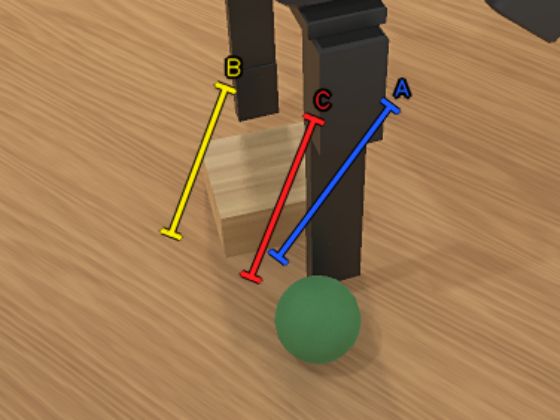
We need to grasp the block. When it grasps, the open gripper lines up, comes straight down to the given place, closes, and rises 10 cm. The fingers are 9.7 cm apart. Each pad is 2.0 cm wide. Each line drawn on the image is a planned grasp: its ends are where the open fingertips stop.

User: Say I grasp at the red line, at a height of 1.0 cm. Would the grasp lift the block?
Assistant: Yes
